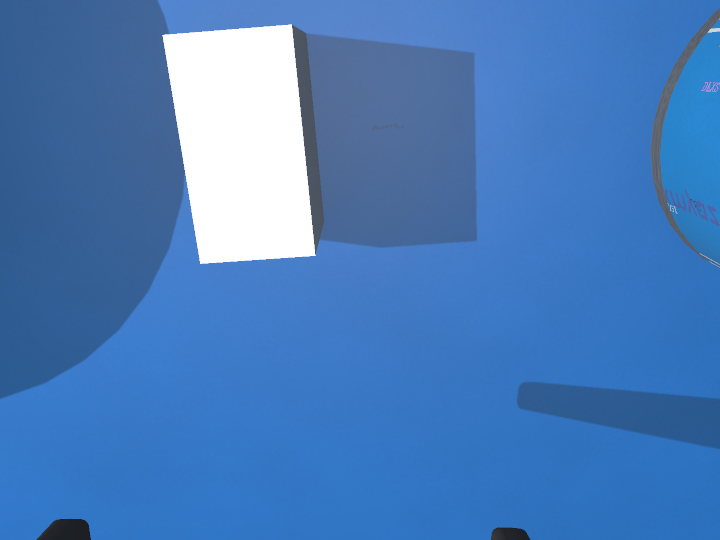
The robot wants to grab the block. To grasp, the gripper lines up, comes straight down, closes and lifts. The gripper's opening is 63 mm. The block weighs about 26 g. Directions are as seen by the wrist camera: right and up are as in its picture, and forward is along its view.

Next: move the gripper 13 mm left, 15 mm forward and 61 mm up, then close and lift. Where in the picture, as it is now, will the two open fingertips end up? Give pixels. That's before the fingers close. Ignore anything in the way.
[55, 164] and [401, 171]

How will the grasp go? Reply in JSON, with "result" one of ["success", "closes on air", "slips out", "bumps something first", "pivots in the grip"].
{"result": "closes on air"}
